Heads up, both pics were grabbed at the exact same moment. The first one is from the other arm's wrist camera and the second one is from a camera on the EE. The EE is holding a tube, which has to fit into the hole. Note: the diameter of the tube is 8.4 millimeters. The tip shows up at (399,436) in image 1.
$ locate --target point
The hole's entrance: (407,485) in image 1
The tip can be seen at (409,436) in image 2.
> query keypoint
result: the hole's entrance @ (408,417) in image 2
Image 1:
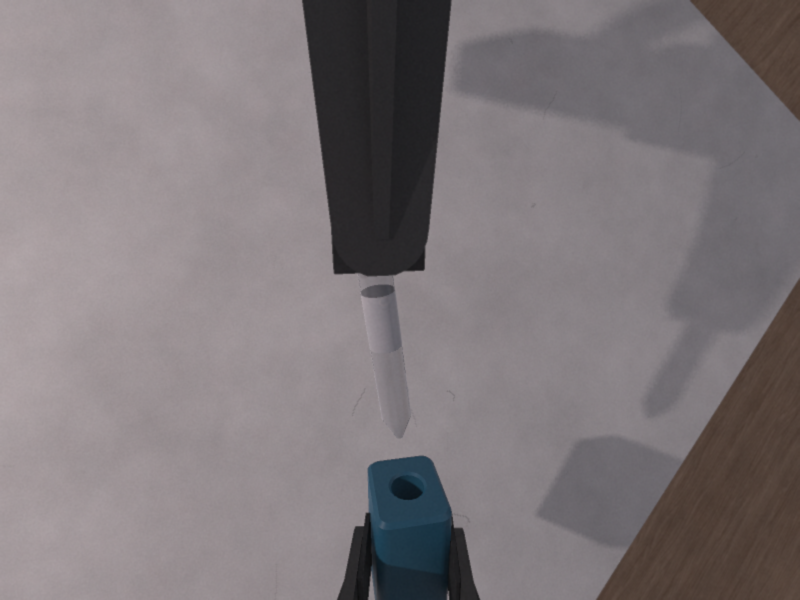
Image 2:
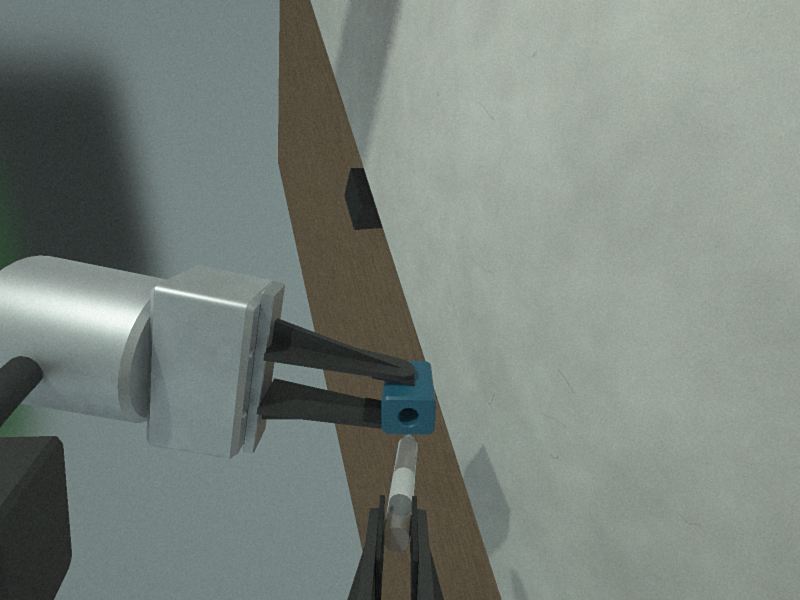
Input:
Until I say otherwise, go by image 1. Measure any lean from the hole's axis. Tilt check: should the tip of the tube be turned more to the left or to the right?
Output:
left

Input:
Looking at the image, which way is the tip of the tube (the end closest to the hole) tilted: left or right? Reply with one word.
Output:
right

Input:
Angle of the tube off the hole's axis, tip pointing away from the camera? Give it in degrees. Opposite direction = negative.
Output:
6

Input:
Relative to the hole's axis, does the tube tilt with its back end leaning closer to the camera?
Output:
Yes
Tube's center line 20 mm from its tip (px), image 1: (390,377)
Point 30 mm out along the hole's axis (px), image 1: (408,398)
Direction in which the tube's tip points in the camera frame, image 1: [0.11, 0.91, 0.40]
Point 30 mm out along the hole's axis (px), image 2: (409,459)
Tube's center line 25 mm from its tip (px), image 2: (404,469)
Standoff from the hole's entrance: 17.8 mm
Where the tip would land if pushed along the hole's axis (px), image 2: (408,413)
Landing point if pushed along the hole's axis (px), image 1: (399,486)

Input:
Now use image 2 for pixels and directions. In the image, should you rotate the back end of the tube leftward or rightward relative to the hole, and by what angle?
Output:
Rightward, 4°
